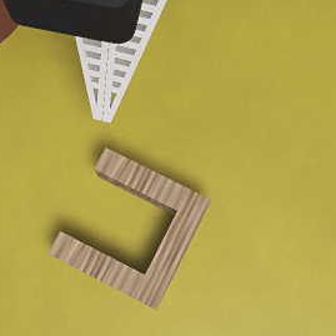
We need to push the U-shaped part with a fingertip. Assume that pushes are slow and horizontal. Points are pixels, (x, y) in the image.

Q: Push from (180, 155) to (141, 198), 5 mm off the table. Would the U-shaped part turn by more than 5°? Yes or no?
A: Yes
